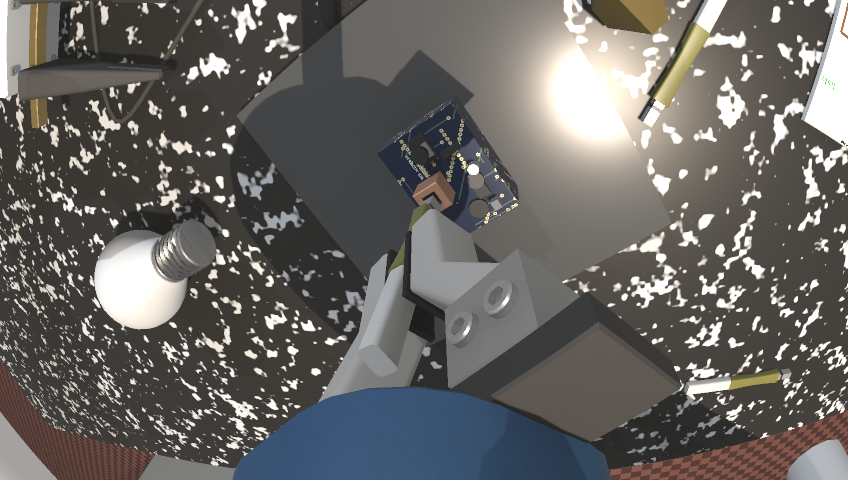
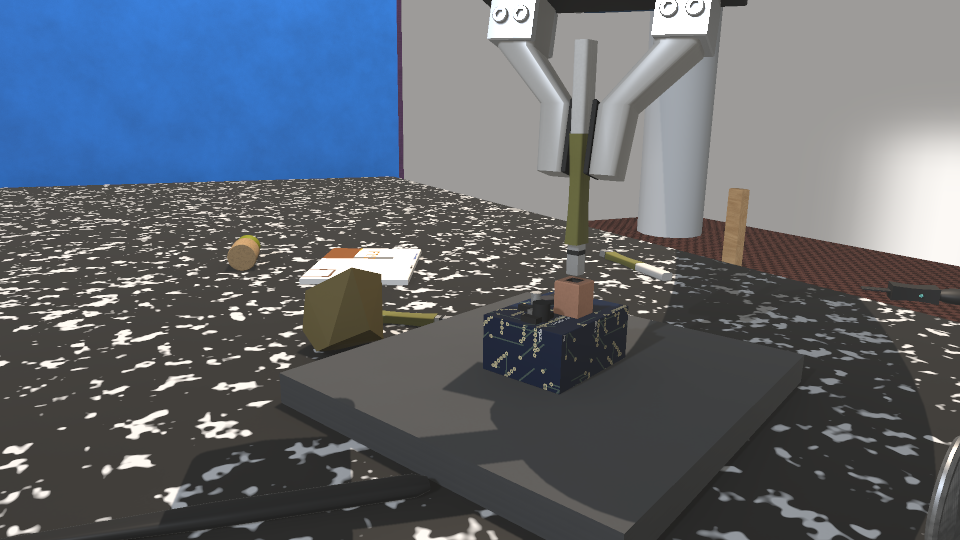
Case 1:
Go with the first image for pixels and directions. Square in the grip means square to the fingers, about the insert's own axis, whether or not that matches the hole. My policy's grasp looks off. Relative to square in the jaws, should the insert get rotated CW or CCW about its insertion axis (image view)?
CCW
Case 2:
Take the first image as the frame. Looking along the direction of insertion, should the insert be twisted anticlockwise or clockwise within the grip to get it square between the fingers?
anticlockwise
